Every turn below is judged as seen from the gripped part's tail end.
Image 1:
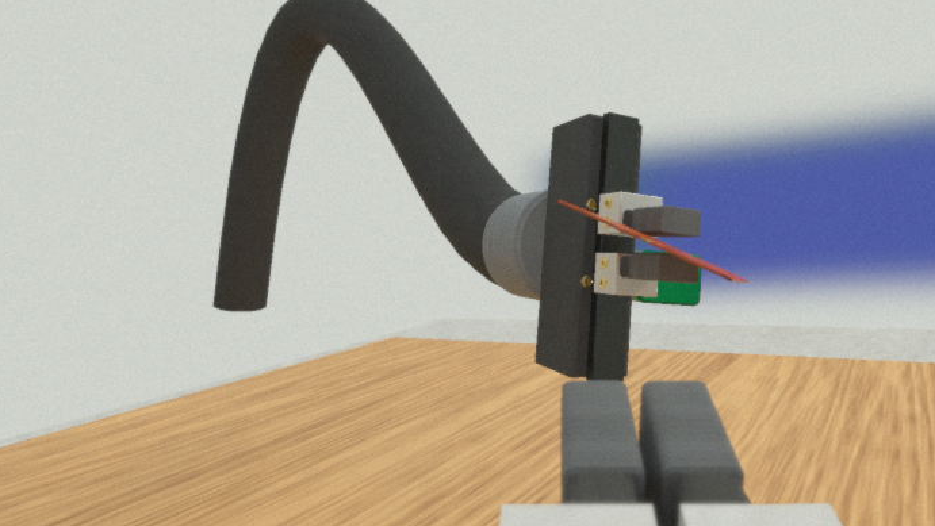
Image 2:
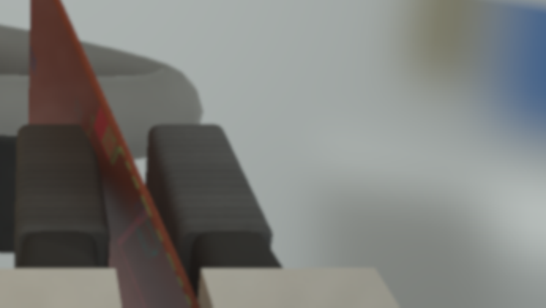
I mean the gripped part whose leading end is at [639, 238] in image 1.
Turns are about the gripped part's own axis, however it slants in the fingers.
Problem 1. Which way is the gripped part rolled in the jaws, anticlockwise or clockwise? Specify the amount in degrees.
anticlockwise, 21.3 degrees
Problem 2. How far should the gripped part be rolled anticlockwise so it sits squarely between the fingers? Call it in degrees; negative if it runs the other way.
-21.3
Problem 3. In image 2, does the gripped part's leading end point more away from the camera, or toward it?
away
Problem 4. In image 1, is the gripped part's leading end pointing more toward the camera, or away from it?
toward
